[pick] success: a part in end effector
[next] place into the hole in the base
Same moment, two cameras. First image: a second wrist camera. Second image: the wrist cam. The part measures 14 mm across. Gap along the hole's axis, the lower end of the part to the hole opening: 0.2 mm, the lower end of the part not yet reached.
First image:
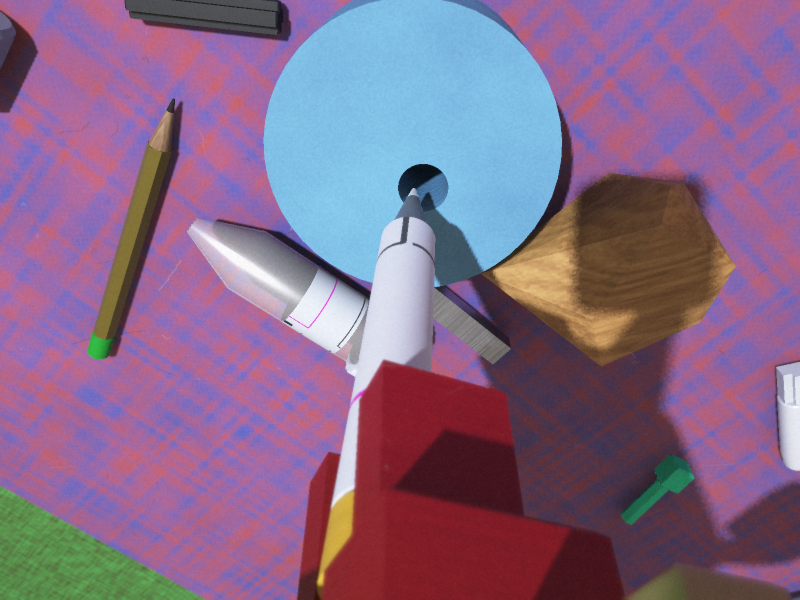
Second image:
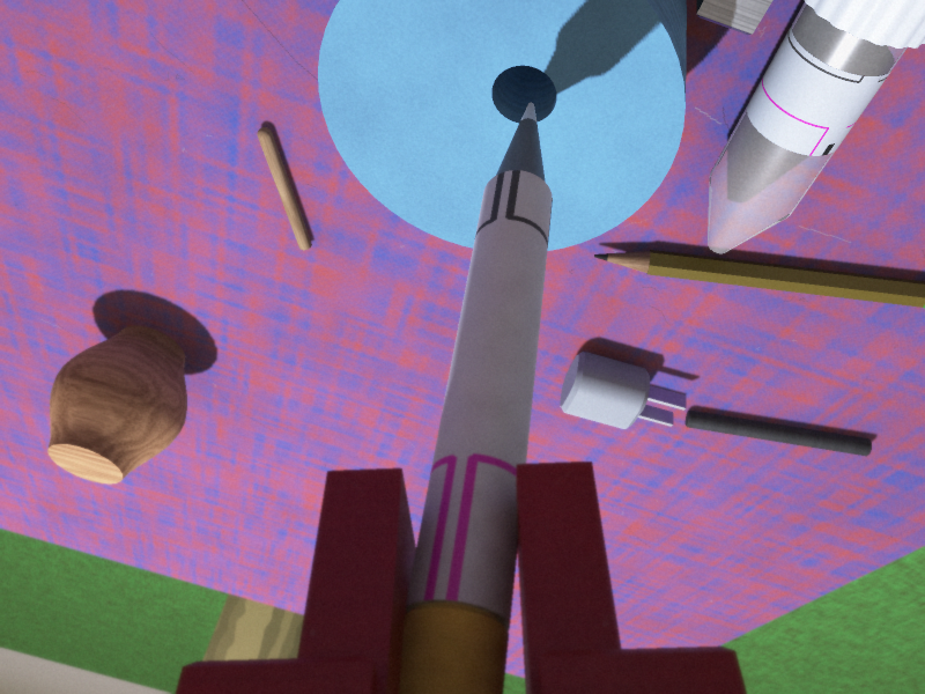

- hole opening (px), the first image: [423, 188]
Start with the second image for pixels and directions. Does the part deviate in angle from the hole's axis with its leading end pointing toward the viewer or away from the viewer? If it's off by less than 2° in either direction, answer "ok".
ok
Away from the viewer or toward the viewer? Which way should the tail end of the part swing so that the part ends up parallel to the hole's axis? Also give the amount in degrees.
away, 1°
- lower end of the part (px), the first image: [413, 190]
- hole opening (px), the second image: [524, 95]
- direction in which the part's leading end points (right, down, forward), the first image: [0.05, -0.53, 0.84]
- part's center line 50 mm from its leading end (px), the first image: [404, 275]
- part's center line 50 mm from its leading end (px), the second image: [509, 257]
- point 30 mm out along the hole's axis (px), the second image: [503, 178]
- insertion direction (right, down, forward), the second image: [0.18, -0.76, 0.62]
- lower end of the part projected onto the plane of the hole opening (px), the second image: [531, 104]
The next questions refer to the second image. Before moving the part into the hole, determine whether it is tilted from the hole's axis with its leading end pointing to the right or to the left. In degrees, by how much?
left, 3°
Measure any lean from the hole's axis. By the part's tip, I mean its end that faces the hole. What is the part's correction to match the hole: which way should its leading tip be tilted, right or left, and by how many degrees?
Right, 3 degrees
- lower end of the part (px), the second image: [531, 105]
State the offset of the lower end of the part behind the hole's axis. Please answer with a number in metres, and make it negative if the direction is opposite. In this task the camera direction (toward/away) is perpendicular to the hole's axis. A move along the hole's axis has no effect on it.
0.0019
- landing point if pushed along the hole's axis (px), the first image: [413, 190]
